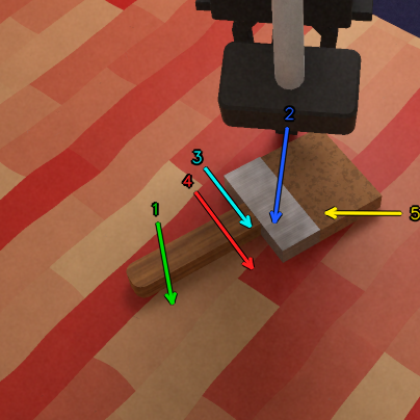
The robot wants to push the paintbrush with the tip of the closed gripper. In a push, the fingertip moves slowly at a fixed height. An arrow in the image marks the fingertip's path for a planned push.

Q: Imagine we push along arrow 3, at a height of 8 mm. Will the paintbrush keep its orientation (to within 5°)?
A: No.
